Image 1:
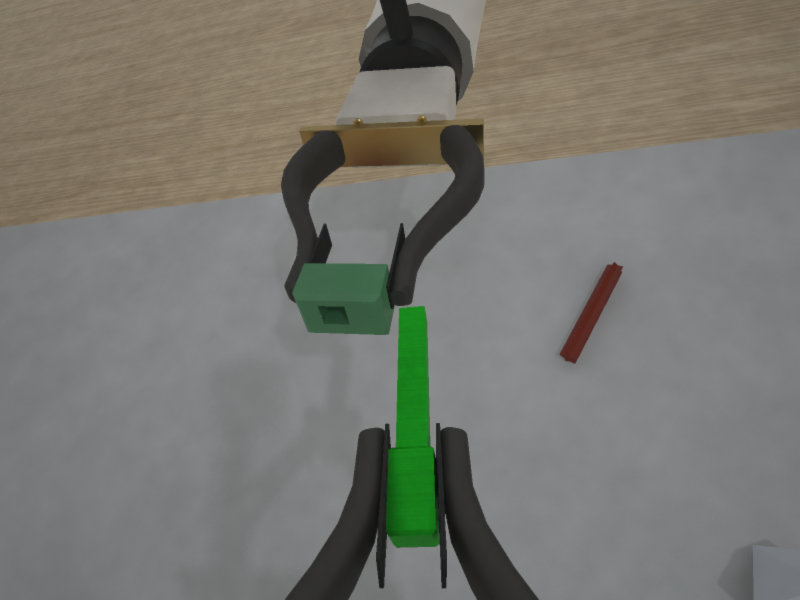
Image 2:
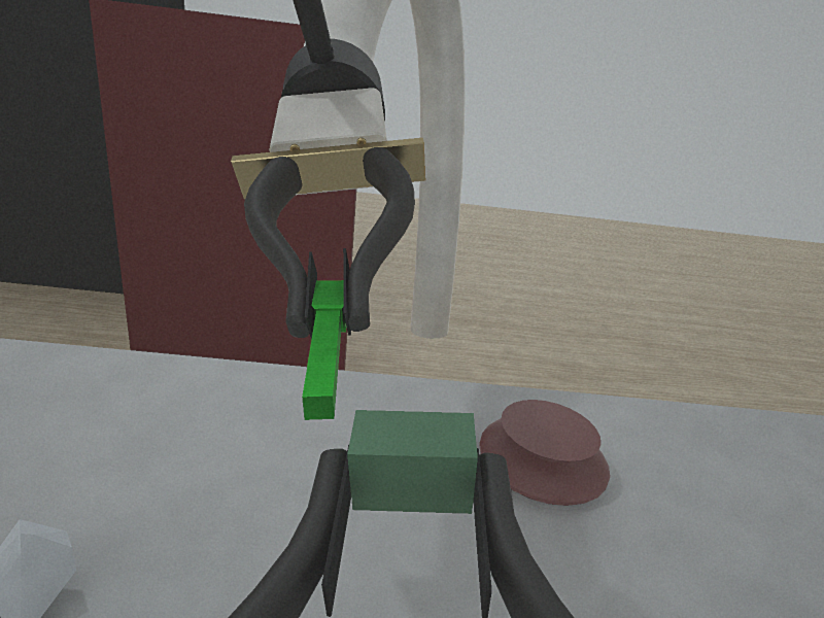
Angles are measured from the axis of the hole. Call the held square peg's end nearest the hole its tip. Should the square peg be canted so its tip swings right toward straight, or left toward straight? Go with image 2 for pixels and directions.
Left

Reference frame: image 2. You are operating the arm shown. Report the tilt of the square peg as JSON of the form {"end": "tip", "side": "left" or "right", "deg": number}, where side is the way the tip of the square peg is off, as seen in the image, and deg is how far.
{"end": "tip", "side": "right", "deg": 6}

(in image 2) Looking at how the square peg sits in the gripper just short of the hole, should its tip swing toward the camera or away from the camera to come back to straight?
Its tip should swing 4° away from the camera.

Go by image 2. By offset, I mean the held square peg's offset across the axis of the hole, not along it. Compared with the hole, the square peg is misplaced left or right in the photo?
Left

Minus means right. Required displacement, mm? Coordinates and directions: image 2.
-31 mm

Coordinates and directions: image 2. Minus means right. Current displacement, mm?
31 mm

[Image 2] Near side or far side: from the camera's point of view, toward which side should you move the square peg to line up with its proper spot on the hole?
Far side
